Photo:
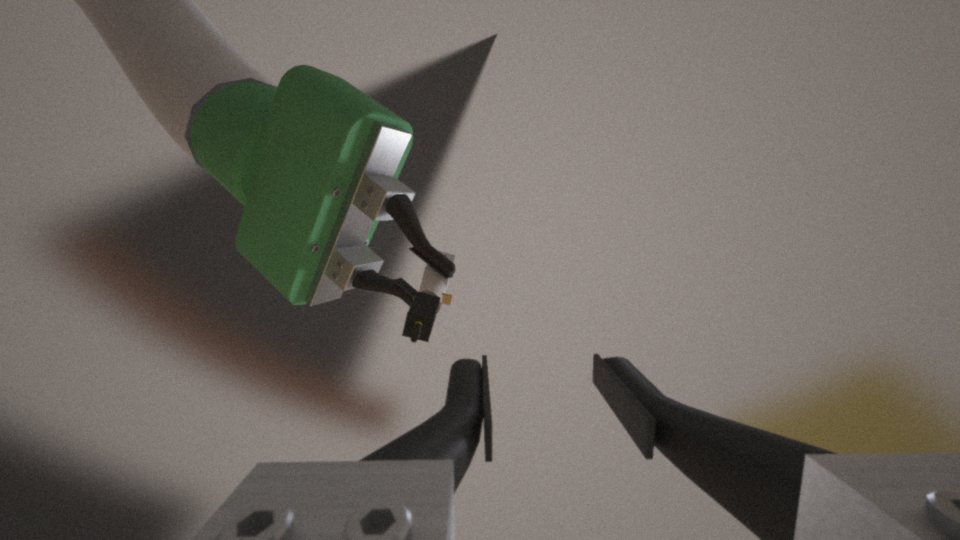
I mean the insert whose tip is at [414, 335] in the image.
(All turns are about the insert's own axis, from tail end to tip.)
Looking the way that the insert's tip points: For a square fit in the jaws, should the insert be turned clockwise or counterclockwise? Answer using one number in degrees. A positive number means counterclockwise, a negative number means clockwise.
+13
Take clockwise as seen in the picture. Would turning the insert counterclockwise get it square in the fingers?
No
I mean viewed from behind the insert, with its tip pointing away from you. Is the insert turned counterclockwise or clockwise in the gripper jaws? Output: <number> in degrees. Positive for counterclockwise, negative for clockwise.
-13
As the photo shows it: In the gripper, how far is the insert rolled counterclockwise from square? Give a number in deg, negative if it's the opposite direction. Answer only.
+13
